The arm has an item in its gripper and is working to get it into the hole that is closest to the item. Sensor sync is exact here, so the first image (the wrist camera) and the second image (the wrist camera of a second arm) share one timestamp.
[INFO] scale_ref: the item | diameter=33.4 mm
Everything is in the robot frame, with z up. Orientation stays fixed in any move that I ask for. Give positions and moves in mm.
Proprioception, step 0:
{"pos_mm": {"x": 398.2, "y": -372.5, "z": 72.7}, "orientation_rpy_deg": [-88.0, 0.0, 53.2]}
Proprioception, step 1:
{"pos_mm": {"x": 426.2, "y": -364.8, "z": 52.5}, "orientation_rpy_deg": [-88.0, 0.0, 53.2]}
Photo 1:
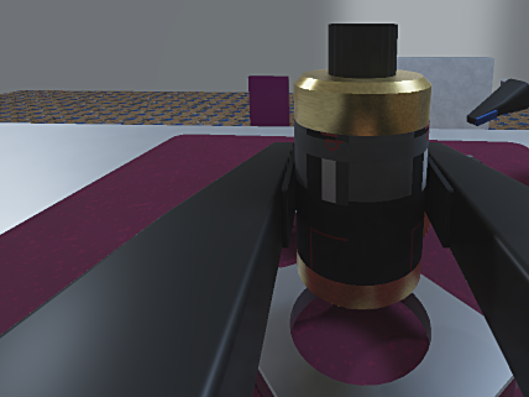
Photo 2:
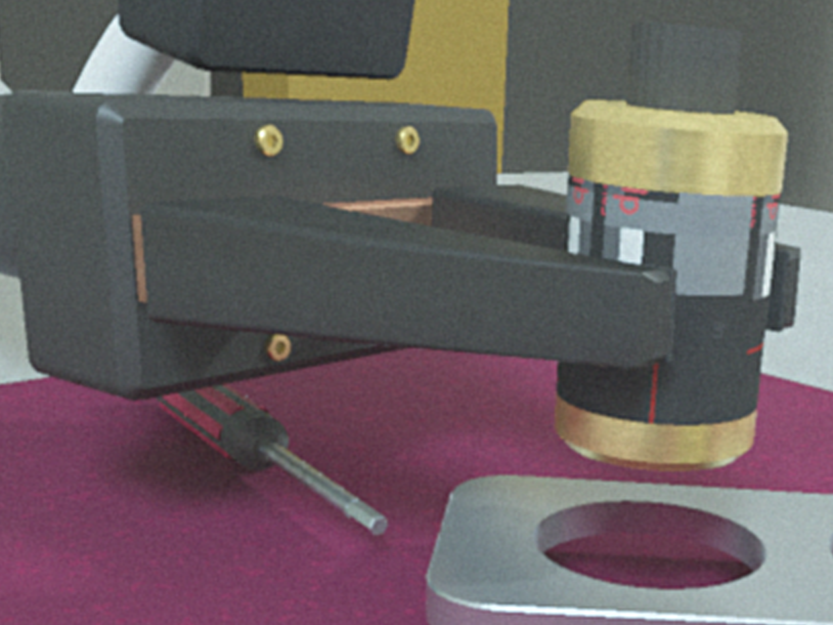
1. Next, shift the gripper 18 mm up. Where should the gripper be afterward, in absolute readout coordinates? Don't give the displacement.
{"x": 426.2, "y": -364.8, "z": 70.5}

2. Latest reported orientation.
[-88.0, 0.0, 53.2]

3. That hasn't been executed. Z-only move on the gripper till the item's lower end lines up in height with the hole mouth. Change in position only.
{"x": 0.0, "y": 0.0, "z": -17.2}
